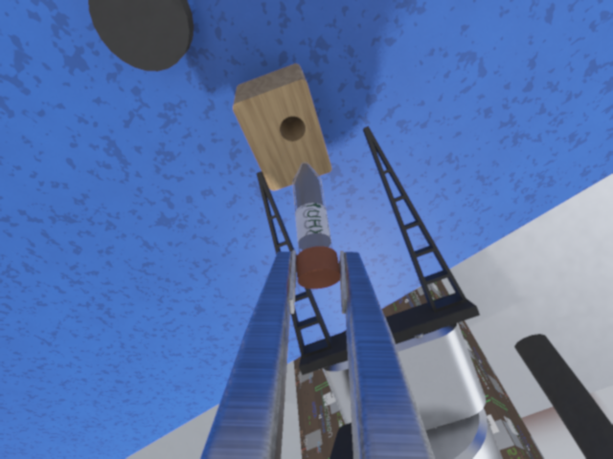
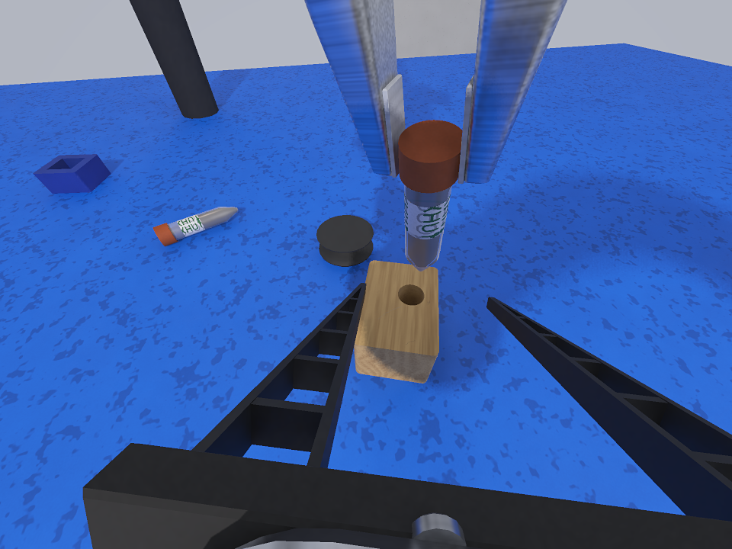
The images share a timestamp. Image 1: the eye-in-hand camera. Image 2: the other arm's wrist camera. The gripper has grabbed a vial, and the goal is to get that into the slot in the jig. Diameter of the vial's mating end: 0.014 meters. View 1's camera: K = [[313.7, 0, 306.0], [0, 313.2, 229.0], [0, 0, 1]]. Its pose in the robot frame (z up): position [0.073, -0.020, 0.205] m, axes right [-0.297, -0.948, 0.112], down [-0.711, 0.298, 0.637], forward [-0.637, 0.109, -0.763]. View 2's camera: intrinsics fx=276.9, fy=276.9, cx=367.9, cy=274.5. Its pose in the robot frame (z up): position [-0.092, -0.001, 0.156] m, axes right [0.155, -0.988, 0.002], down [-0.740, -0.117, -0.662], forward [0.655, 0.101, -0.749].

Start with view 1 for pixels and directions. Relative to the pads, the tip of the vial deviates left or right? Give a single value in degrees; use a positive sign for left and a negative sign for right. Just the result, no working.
7
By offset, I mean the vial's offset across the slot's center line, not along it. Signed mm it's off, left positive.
-2 mm
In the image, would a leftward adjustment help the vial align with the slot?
Yes
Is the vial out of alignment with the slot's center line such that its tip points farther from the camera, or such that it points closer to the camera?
closer
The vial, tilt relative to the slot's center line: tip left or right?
right
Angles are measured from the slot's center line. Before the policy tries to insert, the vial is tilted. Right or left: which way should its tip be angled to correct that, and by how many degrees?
Left, 4 degrees
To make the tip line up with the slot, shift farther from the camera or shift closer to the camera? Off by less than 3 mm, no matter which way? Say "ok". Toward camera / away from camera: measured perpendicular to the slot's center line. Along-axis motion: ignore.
closer
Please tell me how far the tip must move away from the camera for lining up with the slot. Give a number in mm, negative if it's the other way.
-7
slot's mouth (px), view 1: x=292, y=129
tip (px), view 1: x=304, y=164
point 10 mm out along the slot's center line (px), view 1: x=294, y=136
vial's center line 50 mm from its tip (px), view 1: x=315, y=248
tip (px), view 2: x=420, y=268
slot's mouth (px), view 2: x=411, y=294
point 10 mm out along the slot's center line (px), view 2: x=413, y=283
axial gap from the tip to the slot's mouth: 30 mm
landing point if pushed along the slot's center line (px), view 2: x=413, y=305
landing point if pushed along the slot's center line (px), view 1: x=299, y=139
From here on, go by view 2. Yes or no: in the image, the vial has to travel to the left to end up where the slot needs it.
Yes
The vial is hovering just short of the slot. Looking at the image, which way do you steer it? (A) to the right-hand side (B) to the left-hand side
B
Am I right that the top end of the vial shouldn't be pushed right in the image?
No
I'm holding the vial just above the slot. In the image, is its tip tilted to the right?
Yes
